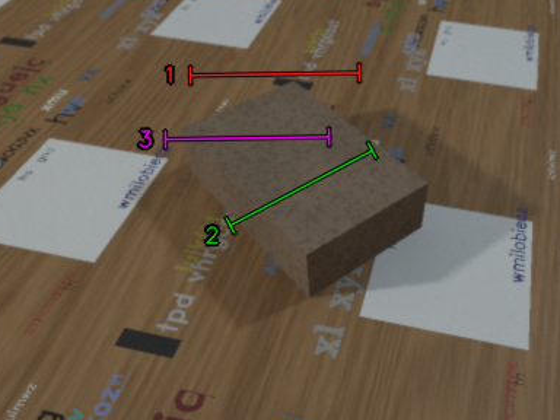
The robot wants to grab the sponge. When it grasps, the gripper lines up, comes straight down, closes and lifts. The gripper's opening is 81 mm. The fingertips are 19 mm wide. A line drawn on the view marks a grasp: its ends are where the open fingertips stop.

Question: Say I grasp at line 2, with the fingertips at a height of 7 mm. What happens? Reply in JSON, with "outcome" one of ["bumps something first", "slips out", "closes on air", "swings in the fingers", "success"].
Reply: {"outcome": "success"}
